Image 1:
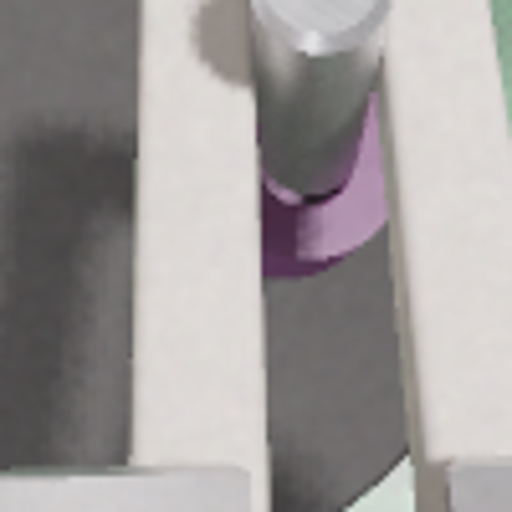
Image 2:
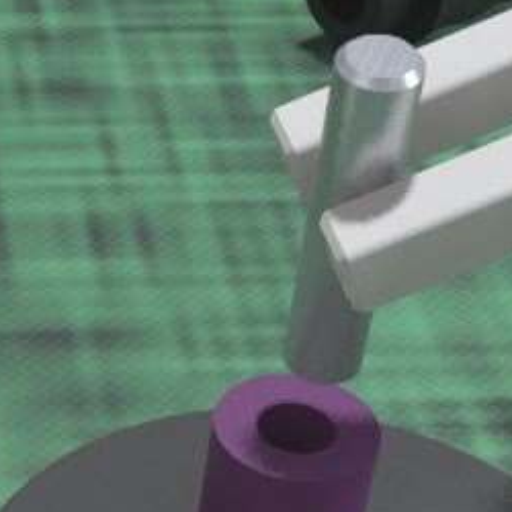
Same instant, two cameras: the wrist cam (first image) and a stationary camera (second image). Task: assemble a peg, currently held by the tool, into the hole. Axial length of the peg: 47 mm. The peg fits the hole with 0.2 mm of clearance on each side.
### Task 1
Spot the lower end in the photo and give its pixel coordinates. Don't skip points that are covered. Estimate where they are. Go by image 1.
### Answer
[308, 148]

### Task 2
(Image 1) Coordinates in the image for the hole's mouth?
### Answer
[304, 157]

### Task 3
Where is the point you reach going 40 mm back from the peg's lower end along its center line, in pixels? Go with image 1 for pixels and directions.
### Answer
[319, 12]

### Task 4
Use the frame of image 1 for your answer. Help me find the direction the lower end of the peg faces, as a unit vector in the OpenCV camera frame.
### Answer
[0.05, 0.30, 0.95]

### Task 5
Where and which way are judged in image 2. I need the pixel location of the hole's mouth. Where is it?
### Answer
[296, 426]

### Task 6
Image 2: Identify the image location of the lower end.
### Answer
[321, 362]

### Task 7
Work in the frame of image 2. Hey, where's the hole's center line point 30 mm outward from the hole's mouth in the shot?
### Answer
[333, 233]

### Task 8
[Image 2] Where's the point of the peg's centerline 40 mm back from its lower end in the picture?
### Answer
[372, 105]

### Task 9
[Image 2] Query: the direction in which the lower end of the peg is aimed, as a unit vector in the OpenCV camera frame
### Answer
[0.02, 0.67, 0.75]

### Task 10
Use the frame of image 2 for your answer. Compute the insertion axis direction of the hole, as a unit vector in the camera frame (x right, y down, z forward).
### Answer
[-0.01, 0.75, 0.67]

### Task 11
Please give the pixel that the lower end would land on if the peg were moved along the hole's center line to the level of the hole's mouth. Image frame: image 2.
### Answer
[308, 429]

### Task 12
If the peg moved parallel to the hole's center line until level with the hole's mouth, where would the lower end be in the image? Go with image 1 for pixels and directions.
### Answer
[295, 168]

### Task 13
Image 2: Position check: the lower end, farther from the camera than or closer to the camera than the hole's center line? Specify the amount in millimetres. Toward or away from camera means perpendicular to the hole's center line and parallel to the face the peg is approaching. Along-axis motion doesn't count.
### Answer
closer, 0.3 mm

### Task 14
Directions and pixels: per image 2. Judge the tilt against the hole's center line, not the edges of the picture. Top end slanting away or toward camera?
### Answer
toward

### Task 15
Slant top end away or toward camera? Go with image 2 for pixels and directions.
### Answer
away

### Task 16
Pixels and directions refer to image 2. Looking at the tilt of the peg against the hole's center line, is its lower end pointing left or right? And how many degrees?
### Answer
0°

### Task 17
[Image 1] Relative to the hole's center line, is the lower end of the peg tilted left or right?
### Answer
right

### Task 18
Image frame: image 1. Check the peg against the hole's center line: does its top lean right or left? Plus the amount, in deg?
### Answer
left, 6°
